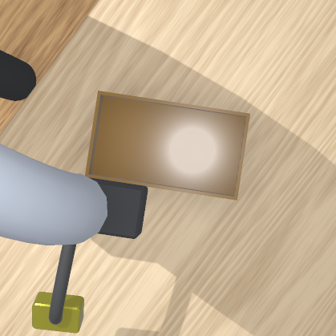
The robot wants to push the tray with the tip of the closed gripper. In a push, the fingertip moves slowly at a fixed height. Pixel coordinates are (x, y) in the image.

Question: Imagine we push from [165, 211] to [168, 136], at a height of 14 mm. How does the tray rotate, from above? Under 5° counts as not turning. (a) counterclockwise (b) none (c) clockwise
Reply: b

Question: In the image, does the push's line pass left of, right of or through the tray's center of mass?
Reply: Through it

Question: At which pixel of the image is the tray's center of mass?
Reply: [168, 145]
